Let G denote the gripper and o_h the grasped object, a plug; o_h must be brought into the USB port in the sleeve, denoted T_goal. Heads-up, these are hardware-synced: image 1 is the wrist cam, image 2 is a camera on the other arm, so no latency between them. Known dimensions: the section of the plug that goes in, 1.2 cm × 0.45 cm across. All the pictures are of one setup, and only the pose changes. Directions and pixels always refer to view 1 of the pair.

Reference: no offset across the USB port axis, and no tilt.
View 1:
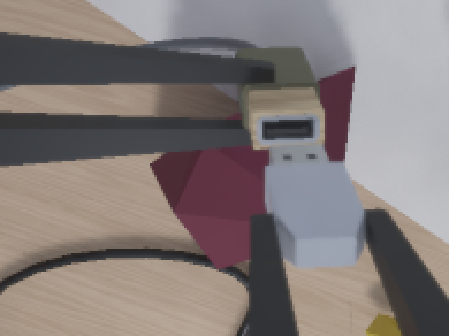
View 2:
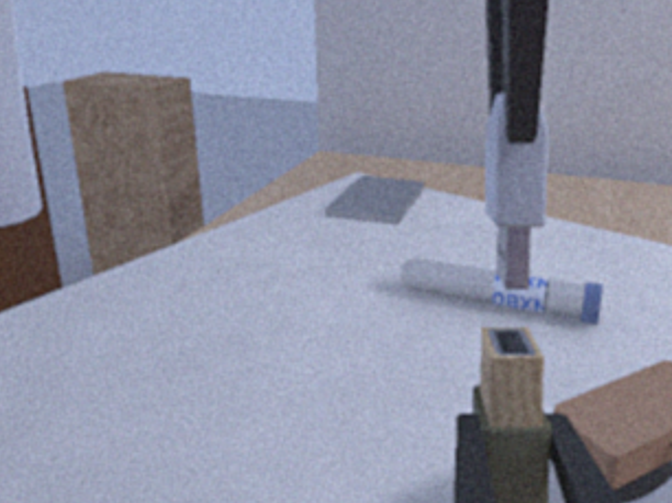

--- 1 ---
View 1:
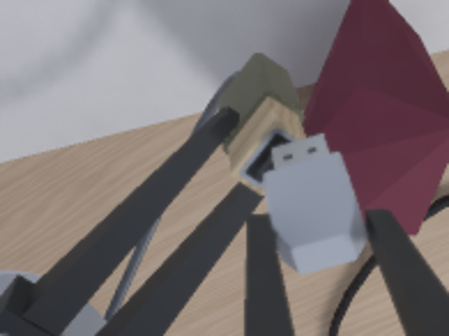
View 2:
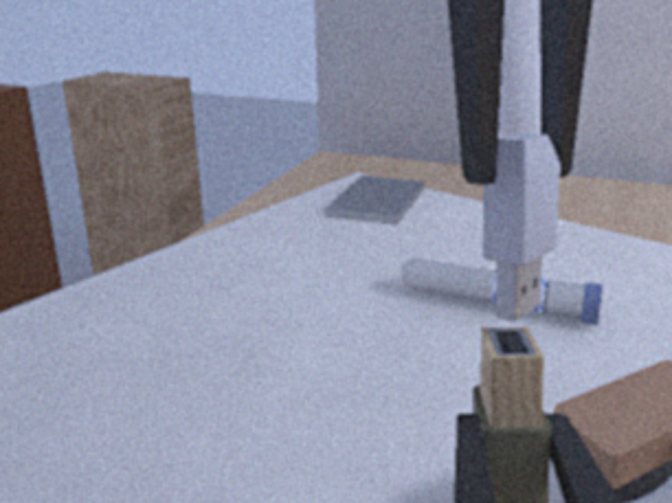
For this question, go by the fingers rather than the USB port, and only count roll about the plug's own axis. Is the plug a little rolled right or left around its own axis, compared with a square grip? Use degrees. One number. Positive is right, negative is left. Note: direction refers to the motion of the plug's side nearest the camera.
-17
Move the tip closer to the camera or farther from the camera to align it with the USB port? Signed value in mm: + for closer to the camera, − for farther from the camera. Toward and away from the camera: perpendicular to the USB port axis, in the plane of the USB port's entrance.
-2
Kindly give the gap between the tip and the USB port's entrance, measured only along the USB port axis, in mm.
4

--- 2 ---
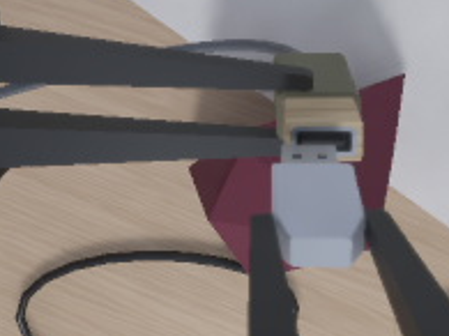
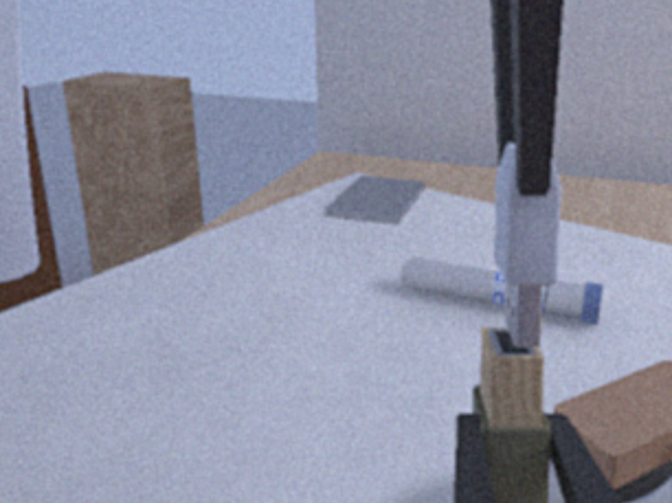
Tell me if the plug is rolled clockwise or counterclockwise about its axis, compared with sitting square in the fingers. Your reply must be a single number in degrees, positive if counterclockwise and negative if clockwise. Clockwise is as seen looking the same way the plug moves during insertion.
0
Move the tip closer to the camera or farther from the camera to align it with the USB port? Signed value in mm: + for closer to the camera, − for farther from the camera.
1
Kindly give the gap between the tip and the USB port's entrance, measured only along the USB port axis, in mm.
3

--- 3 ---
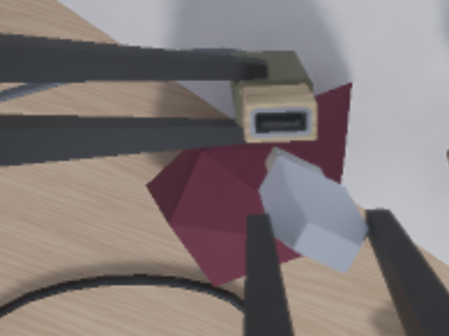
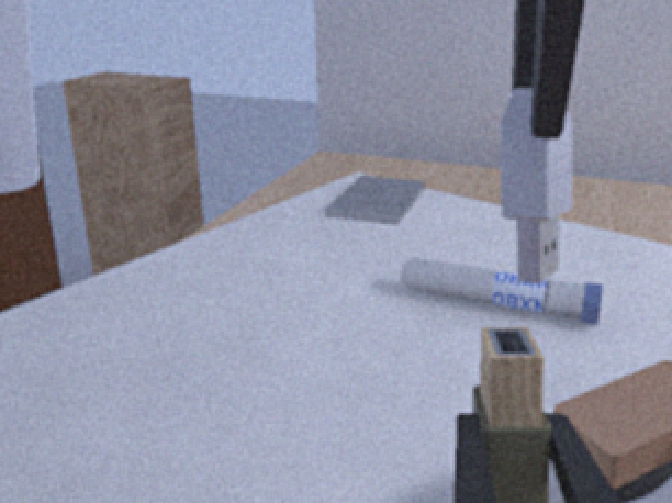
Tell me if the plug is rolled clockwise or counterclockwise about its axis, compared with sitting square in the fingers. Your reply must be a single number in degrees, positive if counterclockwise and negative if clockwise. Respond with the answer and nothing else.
-29
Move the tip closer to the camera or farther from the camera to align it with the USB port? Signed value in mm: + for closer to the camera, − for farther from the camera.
5
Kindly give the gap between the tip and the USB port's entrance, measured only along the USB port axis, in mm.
13

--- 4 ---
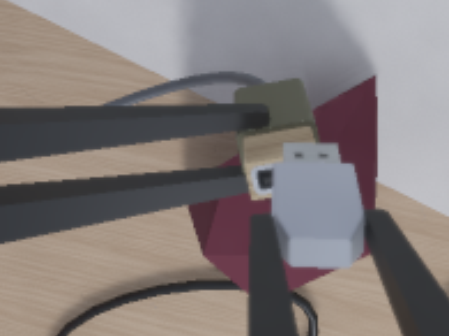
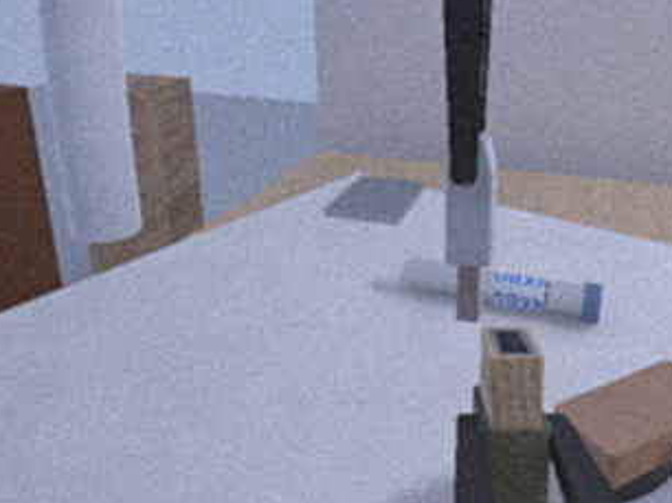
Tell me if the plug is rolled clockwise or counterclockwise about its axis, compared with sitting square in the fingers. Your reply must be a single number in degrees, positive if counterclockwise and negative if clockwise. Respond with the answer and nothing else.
0
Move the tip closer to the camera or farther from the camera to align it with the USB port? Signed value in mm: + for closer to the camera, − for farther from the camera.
-7
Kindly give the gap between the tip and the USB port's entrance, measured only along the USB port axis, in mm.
4

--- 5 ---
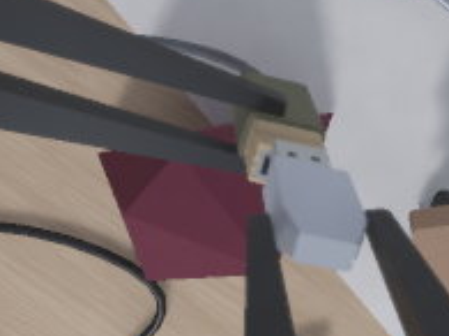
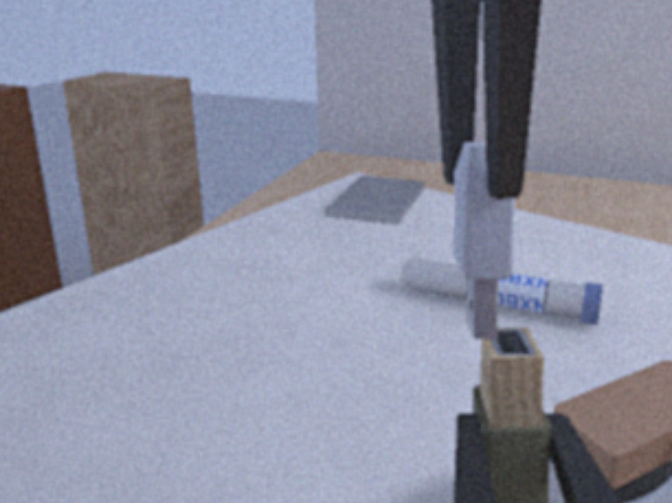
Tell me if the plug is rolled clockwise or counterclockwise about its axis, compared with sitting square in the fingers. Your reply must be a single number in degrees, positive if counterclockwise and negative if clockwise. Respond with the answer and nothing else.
-15
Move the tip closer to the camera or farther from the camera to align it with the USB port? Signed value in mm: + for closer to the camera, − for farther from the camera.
-5
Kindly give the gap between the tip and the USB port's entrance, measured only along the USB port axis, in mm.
3
